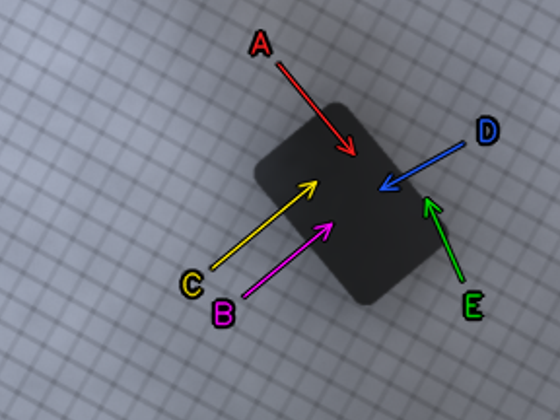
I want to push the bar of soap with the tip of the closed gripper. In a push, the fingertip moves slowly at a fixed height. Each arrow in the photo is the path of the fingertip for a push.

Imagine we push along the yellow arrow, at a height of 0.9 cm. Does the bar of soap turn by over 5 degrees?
Yes
